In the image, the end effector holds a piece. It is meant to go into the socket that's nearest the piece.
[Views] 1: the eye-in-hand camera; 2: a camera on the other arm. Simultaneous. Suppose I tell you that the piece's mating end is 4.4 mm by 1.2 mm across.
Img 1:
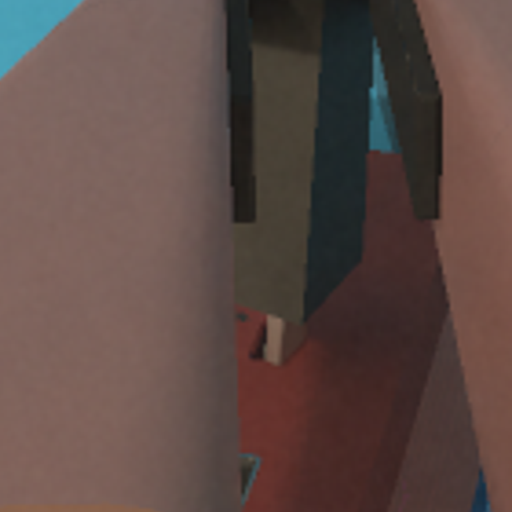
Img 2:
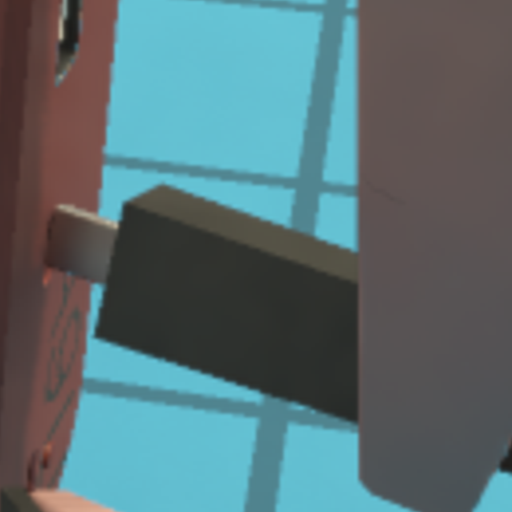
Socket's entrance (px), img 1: x=271, y=338
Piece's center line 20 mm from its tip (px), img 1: x=304, y=88
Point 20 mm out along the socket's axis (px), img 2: x=346, y=306
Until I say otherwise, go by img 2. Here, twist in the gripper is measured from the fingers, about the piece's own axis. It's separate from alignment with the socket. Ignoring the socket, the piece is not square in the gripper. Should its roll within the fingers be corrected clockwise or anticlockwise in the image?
Anticlockwise
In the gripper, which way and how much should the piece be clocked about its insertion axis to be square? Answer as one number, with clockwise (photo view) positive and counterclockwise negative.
-28°
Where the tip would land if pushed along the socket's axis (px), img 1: x=286, y=354
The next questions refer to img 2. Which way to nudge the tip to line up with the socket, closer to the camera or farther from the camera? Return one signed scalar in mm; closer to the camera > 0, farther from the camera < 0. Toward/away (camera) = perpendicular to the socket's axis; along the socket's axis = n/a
-2.3
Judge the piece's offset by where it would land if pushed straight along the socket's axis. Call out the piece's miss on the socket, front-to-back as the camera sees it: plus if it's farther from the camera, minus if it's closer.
-2.3 mm
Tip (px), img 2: x=52, y=234
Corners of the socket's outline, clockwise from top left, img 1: x=267, y=317, x=292, y=318, x=275, y=358, x=249, y=358
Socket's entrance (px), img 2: x=50, y=247
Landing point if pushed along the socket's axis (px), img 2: x=46, y=233
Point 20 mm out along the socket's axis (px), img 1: x=229, y=80
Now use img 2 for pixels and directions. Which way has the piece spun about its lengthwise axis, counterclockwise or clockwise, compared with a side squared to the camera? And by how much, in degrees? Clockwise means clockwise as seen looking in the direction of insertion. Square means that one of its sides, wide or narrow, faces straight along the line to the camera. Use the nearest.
Can't tell exactly from this view: somewhere between 3° clockwise and 26° counterclockwise. I'd look again from closer, or from another side.
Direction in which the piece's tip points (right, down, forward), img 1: [-0.06, 0.95, 0.29]
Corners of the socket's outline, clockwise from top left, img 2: x=57, y=209, x=51, y=272, x=44, y=284, x=49, y=221
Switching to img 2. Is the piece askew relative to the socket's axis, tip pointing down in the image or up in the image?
Up
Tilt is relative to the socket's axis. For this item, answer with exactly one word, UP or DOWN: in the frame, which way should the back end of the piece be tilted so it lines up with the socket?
UP
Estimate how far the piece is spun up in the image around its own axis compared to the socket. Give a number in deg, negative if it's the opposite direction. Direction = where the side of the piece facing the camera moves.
13
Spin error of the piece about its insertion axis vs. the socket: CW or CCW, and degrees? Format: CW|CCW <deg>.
CW 13
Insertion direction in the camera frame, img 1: [0.15, 0.95, 0.27]
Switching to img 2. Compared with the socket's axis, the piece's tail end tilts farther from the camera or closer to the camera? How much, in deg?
Closer, 9°
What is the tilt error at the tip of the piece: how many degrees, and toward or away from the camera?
9° away from the camera
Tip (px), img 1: x=285, y=348
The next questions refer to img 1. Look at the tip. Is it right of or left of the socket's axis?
Right
